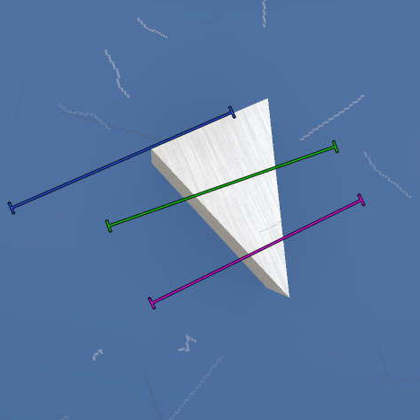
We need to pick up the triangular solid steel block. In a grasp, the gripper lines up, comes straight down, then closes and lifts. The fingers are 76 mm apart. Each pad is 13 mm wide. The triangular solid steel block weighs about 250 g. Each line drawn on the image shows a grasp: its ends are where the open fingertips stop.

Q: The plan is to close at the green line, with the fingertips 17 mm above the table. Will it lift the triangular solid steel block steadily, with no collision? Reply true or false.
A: true
